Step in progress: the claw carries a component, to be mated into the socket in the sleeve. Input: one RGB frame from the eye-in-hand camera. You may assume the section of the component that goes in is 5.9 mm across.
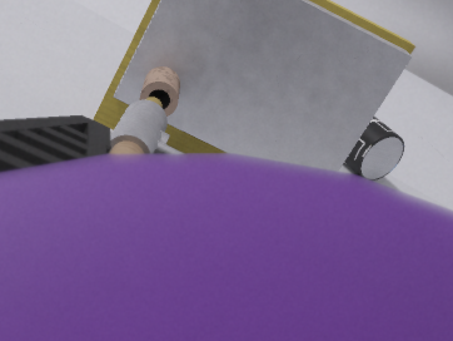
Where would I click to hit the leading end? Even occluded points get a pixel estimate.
[152, 106]
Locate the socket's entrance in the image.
[159, 99]
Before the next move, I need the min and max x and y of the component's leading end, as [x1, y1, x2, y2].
[142, 96, 162, 116]
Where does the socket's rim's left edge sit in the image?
[148, 97]
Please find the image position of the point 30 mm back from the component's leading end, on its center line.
[135, 141]
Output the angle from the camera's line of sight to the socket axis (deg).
19°
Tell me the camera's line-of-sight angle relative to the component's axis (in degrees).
19°
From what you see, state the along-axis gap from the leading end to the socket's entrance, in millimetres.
8 mm
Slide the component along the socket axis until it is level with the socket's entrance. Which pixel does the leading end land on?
[154, 97]
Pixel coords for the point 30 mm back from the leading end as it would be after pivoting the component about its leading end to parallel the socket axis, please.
[143, 146]
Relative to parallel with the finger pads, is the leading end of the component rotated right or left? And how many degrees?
right, 8°
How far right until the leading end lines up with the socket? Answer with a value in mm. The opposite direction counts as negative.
+2
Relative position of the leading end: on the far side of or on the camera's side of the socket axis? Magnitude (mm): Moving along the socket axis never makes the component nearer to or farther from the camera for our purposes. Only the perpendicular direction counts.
0 mm
